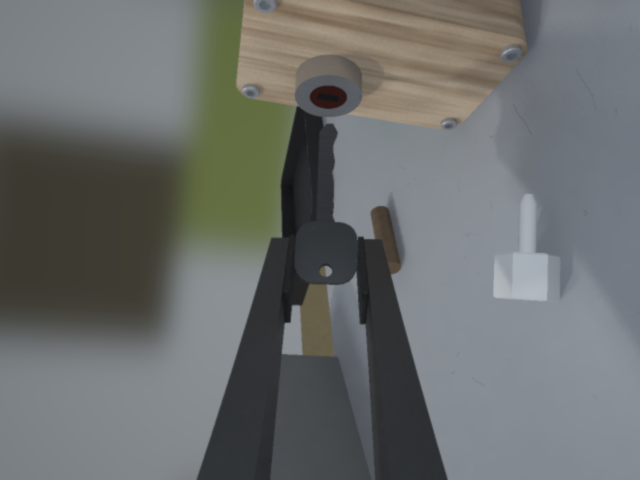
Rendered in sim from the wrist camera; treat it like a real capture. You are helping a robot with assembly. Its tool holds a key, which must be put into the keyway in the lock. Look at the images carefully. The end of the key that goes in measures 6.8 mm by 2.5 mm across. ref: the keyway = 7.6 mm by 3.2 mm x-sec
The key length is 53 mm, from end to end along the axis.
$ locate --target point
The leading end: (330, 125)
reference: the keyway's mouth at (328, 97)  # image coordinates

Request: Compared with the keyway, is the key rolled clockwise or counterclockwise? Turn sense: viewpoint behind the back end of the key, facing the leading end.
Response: Counterclockwise

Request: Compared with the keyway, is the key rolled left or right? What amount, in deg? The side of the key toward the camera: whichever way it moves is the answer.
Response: Left, 14°

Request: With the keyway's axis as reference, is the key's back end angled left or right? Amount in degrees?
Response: Left, 1°

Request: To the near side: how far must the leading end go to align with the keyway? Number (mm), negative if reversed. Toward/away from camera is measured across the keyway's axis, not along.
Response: +0.2

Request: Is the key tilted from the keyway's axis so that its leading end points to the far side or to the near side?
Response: Near side

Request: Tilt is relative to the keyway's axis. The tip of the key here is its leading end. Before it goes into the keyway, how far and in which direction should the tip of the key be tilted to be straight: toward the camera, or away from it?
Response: 5° away from the camera

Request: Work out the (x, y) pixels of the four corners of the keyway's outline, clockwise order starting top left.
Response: (318, 92), (340, 96), (337, 102), (316, 98)

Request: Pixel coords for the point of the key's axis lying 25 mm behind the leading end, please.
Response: (327, 196)

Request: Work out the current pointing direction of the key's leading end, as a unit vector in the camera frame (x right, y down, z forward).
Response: [0.03, -0.97, 0.26]

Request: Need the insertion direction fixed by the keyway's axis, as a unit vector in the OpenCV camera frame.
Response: [0.02, -0.94, 0.34]

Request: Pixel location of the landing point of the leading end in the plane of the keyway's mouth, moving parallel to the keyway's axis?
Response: (330, 97)
